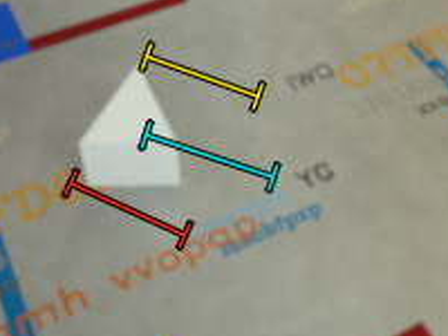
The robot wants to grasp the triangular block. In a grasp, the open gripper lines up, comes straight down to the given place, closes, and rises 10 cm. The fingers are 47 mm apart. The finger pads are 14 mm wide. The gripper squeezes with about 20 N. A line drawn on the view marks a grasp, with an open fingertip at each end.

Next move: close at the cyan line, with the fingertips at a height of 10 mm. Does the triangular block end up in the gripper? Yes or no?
No
